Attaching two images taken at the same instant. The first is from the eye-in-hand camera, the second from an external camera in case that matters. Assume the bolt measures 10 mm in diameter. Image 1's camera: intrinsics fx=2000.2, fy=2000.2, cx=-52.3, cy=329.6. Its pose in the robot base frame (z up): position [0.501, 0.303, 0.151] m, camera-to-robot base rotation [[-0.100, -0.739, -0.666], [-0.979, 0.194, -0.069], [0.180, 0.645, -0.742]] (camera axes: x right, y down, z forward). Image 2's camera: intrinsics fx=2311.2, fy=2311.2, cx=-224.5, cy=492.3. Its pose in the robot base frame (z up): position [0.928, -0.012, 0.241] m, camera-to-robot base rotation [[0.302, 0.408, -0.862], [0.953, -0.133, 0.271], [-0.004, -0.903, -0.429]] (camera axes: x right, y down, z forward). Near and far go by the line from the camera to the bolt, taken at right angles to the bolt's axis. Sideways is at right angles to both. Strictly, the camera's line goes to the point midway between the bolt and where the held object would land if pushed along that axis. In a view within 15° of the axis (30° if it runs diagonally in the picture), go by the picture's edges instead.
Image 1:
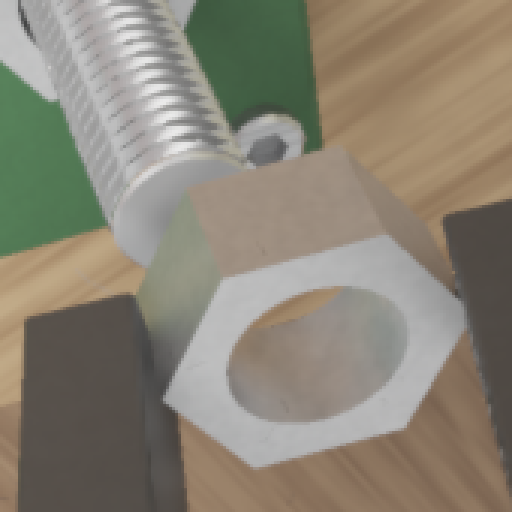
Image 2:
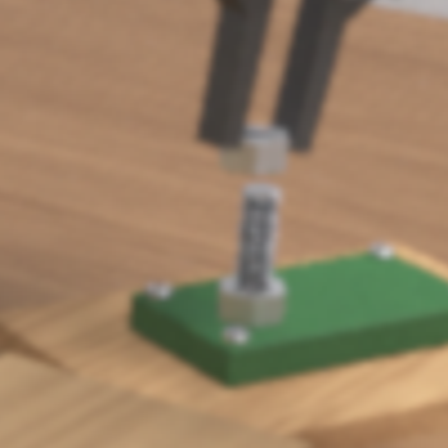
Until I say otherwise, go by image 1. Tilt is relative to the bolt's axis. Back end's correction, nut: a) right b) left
a

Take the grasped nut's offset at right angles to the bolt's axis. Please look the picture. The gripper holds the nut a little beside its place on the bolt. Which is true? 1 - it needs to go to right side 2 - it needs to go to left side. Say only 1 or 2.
2
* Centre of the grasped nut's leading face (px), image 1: (276, 261)
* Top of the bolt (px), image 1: (187, 216)
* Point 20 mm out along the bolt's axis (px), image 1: (284, 433)
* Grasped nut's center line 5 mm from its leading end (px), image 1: (299, 316)
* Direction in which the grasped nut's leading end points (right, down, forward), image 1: [-0.16, -0.67, 0.73]
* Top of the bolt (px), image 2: (261, 189)
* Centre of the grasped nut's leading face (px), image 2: (251, 166)
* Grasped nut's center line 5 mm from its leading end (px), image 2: (253, 147)
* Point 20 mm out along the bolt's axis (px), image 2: (268, 113)
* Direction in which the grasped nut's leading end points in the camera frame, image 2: [-0.01, 0.92, 0.40]
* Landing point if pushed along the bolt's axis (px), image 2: (249, 191)
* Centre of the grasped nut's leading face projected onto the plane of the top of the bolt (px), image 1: (244, 197)

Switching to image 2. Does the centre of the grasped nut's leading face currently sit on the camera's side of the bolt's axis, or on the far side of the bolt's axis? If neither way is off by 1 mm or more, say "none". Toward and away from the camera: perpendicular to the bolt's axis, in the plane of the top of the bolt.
Camera's side

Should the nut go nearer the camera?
No
